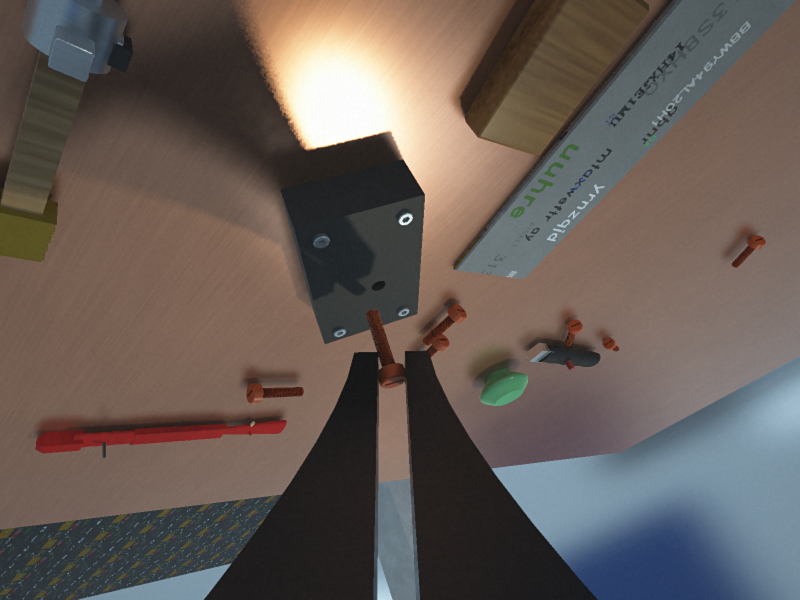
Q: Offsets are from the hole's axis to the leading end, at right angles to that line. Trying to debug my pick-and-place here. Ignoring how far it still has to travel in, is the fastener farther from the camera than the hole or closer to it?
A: Farther
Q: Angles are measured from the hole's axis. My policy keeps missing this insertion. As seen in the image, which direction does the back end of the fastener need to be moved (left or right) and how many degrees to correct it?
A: Right, 5 degrees
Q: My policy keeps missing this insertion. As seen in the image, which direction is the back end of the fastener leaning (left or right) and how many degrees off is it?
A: Left, 5 degrees
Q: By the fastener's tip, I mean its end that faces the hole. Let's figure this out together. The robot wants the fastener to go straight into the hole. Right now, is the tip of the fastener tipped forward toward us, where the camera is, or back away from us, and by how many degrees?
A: Forward toward us, 2 degrees.
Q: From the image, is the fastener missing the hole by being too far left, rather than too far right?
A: Yes
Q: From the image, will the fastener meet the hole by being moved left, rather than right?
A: No
